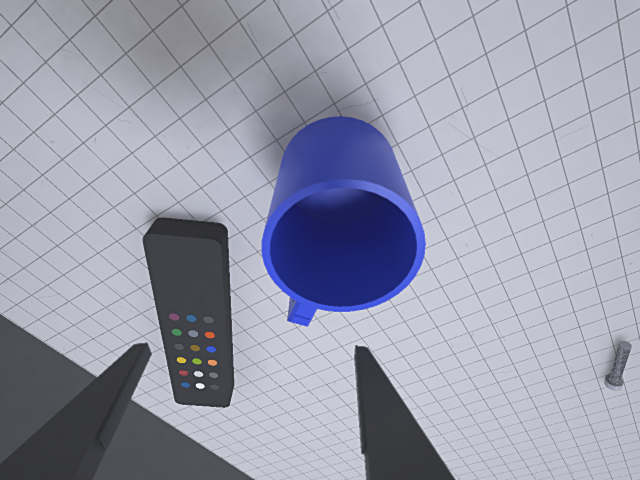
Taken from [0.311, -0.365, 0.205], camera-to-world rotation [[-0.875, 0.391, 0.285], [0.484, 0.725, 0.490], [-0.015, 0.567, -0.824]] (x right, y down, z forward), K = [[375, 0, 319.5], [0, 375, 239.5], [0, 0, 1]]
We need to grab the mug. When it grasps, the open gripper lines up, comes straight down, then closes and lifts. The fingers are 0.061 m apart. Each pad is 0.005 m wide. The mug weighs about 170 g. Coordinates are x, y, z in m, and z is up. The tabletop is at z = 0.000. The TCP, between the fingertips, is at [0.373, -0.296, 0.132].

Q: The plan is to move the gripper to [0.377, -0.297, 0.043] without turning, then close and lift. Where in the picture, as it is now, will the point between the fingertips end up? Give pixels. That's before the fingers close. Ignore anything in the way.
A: [273, 205]

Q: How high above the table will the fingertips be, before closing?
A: 0.043 m

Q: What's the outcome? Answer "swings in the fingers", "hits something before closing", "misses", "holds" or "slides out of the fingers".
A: holds

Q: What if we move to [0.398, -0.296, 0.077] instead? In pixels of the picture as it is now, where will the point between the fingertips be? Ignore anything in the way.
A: [225, 266]

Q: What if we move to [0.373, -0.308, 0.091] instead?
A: [251, 241]

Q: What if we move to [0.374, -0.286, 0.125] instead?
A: [269, 350]

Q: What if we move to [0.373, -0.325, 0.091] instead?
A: [224, 207]
